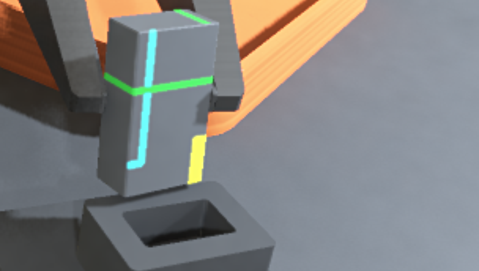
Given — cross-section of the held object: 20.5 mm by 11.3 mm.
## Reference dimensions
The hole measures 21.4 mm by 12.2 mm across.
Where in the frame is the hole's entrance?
(178, 222)

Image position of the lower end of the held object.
(148, 179)

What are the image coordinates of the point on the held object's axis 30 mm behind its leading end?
(161, 49)

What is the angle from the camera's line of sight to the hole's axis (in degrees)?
56°

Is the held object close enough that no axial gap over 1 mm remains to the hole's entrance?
yes

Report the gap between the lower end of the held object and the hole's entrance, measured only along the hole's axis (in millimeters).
1 mm

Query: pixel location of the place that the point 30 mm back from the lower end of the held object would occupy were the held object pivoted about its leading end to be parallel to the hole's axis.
(171, 56)

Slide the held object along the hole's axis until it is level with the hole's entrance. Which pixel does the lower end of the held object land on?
(148, 183)

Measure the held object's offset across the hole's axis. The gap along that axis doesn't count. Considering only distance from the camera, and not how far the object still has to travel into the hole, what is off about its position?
It is too far from the camera

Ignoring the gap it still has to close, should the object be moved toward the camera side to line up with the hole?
Yes

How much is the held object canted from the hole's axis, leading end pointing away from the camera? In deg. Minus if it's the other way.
-6

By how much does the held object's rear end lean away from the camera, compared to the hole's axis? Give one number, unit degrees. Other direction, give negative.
+6

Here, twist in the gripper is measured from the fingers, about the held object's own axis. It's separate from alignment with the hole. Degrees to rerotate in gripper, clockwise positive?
+21°

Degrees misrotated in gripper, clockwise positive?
-21°

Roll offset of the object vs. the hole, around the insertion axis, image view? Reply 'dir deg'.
ccw 6

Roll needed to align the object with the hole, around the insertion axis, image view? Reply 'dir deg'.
cw 6

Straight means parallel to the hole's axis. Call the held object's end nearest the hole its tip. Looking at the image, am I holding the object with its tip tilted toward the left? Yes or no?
No

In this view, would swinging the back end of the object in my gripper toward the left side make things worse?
Yes
